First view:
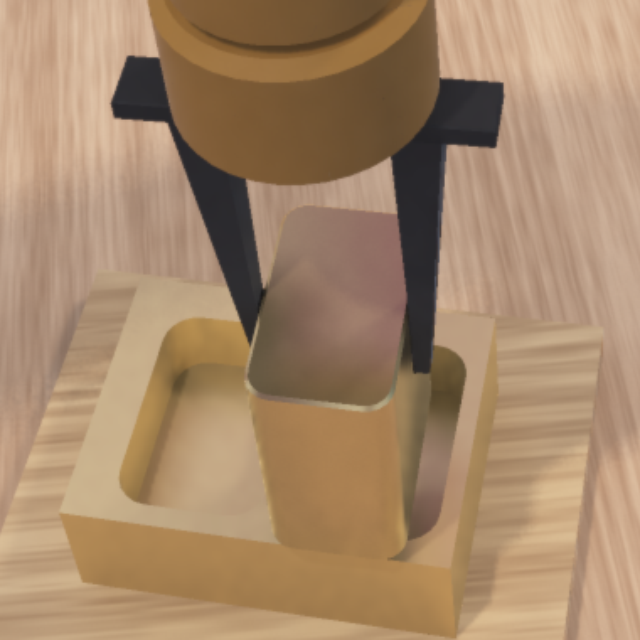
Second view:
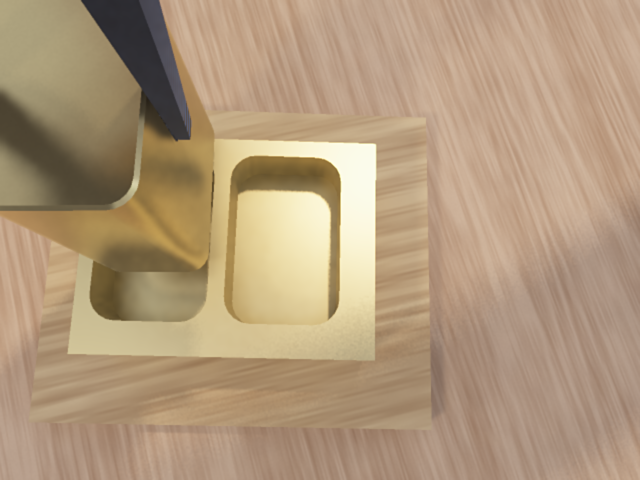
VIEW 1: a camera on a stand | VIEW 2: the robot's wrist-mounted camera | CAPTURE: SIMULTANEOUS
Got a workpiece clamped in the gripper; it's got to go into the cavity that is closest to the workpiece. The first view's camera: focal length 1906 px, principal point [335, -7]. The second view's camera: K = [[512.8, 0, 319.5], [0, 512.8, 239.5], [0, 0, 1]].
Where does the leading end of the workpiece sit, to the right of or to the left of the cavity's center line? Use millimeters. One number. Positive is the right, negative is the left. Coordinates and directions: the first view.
-8
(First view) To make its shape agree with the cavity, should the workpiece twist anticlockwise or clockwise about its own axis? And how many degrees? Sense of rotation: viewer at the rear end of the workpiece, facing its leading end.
Clockwise, 1.4 degrees
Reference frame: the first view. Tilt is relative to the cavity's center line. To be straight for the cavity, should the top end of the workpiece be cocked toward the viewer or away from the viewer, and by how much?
Away from the viewer, 3.0°
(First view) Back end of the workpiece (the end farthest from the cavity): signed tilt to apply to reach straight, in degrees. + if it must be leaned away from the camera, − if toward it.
3.0°
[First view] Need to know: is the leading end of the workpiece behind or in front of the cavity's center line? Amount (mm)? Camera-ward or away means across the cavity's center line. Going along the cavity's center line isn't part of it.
In front, 12 mm
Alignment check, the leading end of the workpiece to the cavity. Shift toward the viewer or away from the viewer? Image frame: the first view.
Away
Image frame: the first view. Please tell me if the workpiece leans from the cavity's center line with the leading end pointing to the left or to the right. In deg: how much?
Left, 0.7 degrees
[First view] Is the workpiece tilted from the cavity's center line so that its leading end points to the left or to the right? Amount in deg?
Left, 0.7 degrees
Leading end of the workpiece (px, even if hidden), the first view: [353, 457]
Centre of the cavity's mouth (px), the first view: [379, 433]
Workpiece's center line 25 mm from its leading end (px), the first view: [348, 409]
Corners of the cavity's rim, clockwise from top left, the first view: [328, 332], [471, 349], [434, 545], [280, 523]
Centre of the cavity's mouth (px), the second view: [153, 234]
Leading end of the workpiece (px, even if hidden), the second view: [161, 193]
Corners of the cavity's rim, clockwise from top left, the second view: [105, 150], [216, 154], [205, 322], [86, 319]
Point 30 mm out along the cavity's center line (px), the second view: [126, 214]
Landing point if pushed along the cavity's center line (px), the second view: [167, 199]
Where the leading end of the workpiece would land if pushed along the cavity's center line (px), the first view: [355, 473]
